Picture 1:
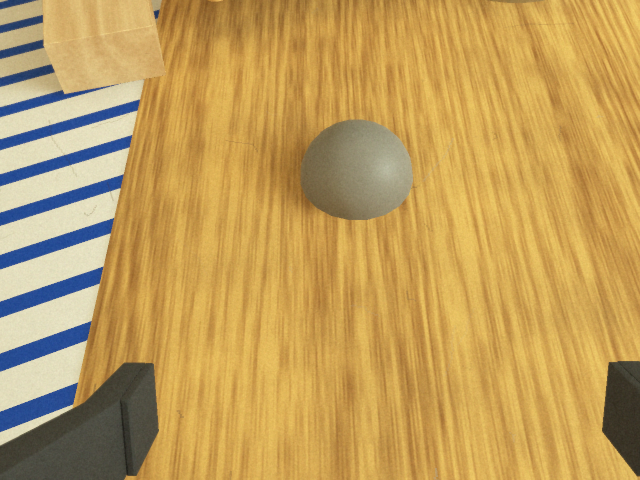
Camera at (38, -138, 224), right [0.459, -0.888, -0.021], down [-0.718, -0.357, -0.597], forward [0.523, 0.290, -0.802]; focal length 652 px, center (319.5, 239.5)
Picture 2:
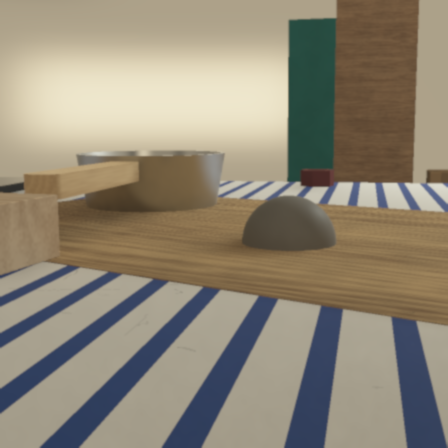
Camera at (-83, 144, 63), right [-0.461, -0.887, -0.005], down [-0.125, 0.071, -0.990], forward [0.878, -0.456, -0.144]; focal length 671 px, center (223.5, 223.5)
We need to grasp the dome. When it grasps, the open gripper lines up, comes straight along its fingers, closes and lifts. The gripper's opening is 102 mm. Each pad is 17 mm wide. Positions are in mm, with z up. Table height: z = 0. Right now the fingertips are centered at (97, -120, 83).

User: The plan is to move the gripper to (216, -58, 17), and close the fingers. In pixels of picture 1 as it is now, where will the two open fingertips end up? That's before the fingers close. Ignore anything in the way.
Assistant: (236, 165) and (473, 163)

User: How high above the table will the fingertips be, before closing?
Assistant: 17 mm

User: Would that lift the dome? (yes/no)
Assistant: no

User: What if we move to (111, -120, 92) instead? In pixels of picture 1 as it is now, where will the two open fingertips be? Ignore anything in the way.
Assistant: (185, 326) and (632, 325)

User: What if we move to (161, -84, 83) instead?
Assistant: (186, 163) and (531, 159)
